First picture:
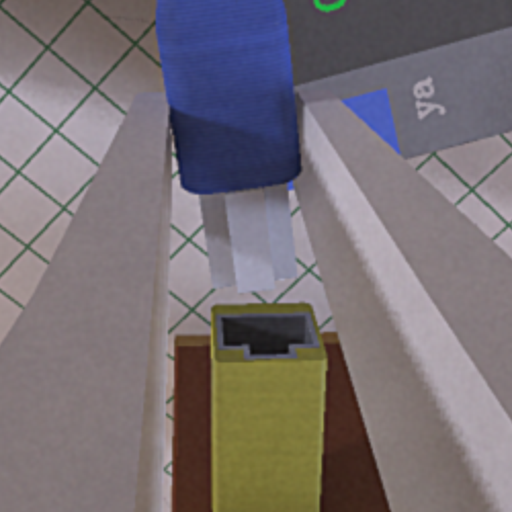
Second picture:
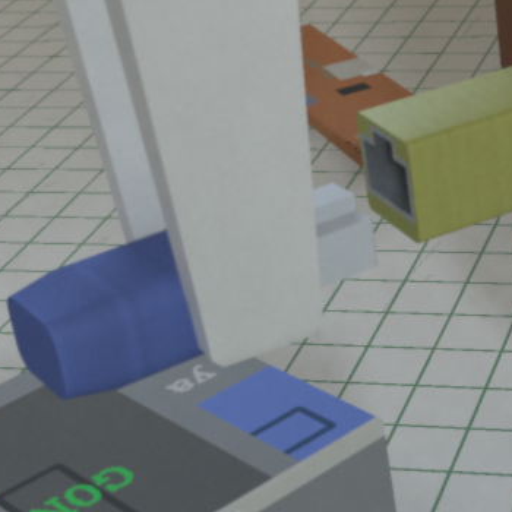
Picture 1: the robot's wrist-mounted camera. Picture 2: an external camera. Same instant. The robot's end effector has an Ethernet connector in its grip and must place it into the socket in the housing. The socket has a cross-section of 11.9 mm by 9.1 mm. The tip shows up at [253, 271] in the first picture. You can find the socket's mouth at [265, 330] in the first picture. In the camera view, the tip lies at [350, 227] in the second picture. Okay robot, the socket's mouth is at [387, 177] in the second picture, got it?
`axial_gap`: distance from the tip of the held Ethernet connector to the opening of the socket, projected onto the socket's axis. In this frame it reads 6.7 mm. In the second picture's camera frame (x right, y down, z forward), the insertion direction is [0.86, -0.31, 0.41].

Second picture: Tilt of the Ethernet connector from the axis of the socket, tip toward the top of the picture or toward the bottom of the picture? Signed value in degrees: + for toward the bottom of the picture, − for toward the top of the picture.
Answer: -2
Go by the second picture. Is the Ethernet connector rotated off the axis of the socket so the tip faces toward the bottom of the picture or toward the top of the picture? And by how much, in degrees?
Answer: up, 2°
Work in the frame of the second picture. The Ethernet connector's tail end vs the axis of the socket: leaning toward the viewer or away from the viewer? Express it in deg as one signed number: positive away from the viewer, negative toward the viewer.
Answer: -7
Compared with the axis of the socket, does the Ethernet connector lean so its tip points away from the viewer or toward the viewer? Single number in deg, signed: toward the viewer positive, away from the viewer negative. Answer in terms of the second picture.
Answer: -7
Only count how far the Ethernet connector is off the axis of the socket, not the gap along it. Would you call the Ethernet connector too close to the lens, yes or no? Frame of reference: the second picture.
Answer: No
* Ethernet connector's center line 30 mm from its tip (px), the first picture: [226, 65]
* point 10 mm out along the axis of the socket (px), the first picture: [267, 265]
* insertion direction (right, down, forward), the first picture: [0.01, 0.95, 0.31]
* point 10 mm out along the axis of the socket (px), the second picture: [316, 199]
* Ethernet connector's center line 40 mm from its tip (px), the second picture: [56, 340]
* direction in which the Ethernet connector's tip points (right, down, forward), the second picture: [0.79, -0.34, 0.51]
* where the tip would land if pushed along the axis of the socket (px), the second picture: [396, 212]
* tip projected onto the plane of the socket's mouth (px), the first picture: [252, 313]
